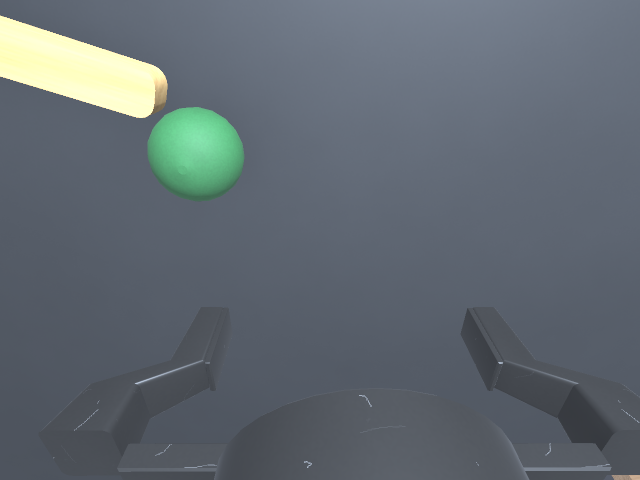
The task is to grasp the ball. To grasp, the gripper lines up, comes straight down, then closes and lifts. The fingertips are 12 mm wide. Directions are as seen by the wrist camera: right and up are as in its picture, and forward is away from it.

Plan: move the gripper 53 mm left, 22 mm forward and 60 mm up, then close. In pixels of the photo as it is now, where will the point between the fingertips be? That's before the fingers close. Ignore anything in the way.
(210, 159)

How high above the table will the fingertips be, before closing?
13 mm

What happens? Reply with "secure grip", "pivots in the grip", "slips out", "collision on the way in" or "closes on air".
secure grip
